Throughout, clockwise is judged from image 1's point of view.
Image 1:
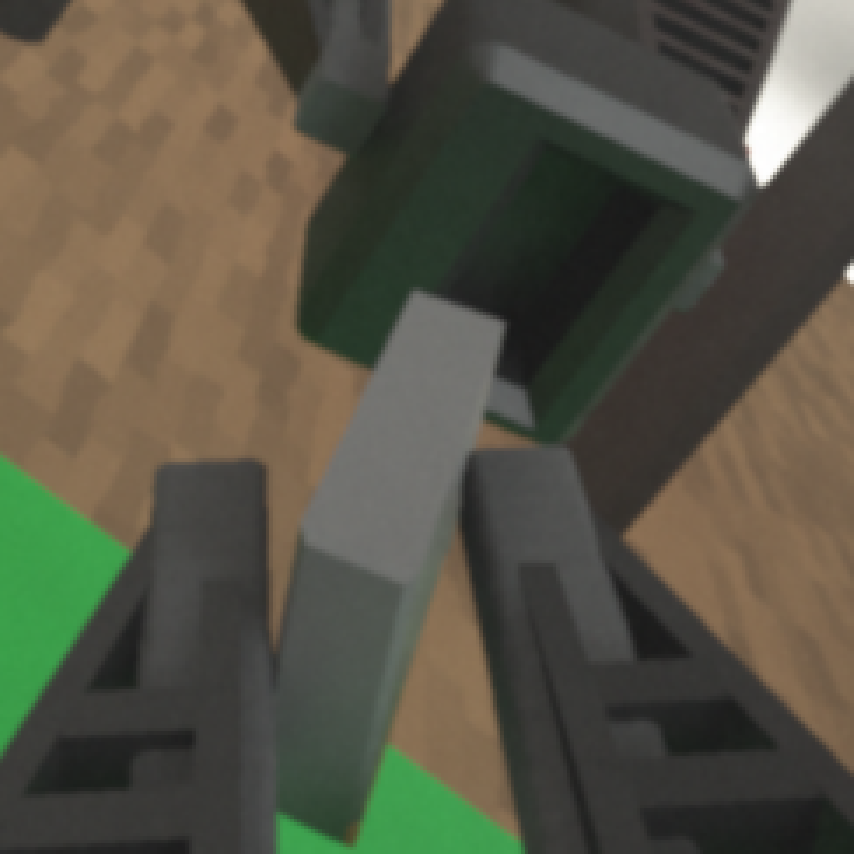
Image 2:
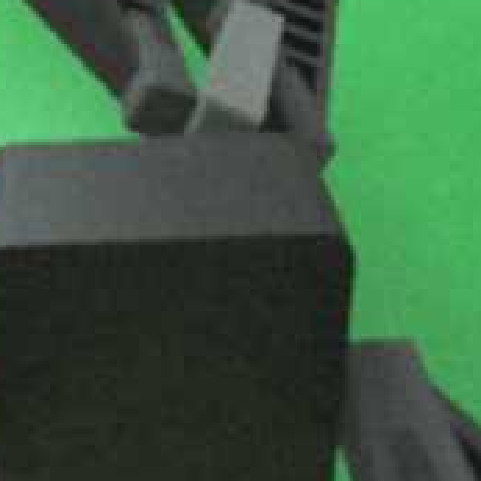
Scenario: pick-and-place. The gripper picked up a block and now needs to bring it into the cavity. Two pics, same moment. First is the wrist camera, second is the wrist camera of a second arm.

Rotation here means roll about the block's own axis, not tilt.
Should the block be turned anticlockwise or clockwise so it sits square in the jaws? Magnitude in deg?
anticlockwise, 10°
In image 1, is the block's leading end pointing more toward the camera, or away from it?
away
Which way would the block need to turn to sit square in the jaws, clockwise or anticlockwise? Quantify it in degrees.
anticlockwise, 10°
